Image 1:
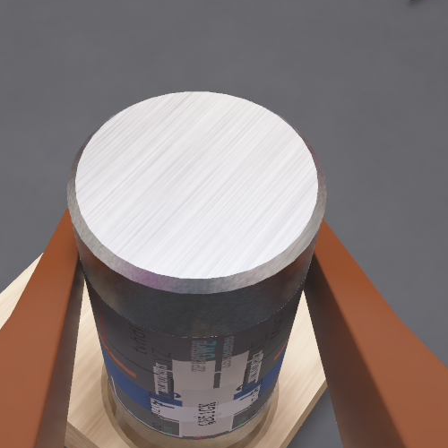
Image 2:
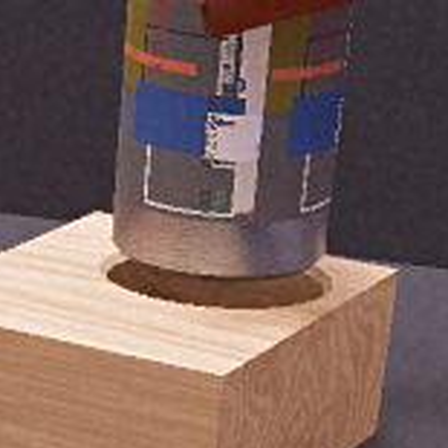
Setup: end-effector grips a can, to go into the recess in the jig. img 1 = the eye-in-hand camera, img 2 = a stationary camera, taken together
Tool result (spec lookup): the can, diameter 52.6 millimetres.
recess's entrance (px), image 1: (189, 379)
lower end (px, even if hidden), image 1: (191, 372)
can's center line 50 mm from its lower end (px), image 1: (192, 294)
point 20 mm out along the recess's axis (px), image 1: (191, 354)
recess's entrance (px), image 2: (215, 274)
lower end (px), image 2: (217, 251)
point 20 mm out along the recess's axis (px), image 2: (223, 194)
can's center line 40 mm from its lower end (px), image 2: (232, 87)
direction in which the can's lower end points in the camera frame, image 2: [-0.04, 0.87, 0.49]
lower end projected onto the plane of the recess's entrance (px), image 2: (214, 274)
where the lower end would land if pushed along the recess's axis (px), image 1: (190, 379)

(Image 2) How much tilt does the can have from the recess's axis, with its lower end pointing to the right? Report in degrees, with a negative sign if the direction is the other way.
0

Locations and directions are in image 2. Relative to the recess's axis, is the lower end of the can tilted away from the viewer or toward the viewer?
away

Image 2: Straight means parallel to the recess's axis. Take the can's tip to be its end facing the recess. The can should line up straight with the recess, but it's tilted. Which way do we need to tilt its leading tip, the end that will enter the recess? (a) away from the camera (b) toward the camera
b
